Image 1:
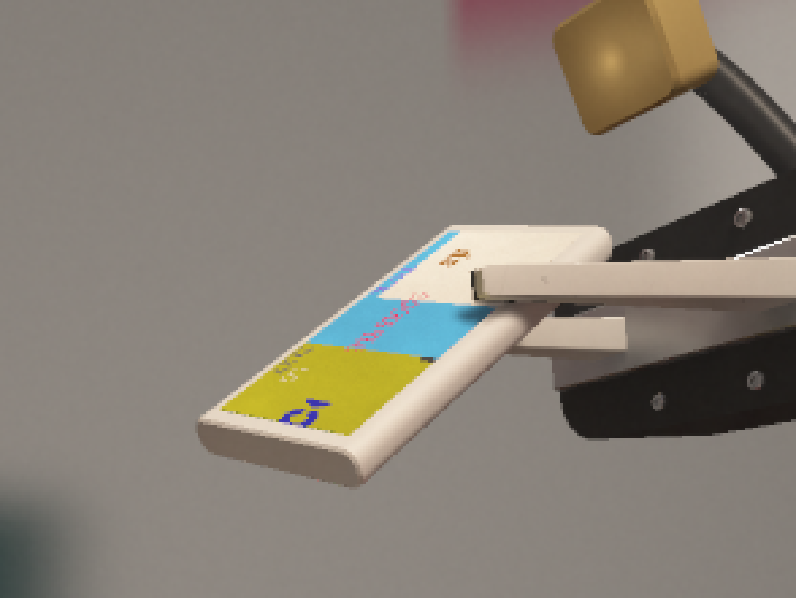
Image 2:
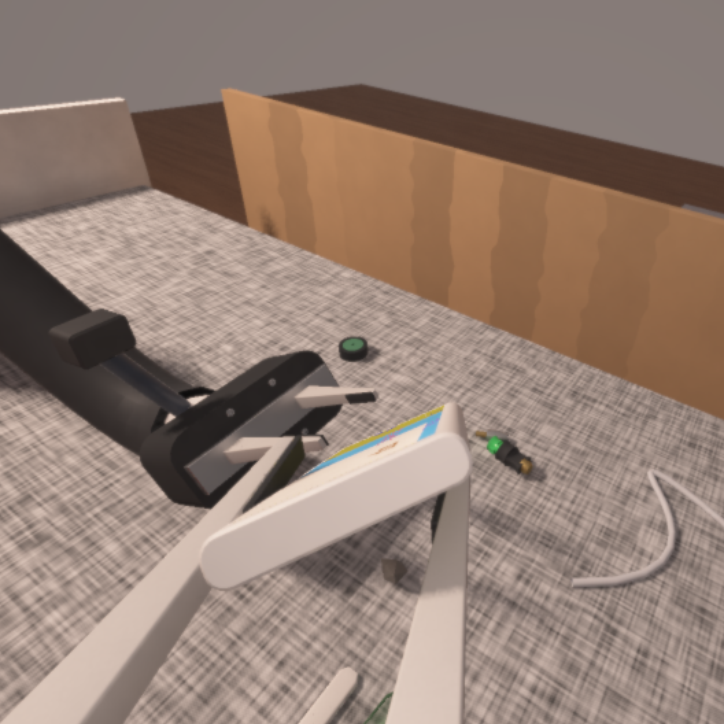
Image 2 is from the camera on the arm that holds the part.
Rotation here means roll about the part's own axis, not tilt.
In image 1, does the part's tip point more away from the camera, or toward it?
toward
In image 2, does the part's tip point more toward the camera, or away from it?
away
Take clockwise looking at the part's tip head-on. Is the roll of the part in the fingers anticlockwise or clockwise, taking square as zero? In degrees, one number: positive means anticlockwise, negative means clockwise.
-26
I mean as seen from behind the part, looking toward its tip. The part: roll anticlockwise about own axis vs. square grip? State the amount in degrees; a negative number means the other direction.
26
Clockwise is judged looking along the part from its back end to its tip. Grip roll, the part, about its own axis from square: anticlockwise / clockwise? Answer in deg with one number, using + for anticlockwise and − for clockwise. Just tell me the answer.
26
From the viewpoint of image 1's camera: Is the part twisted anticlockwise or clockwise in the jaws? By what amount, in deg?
clockwise, 26°
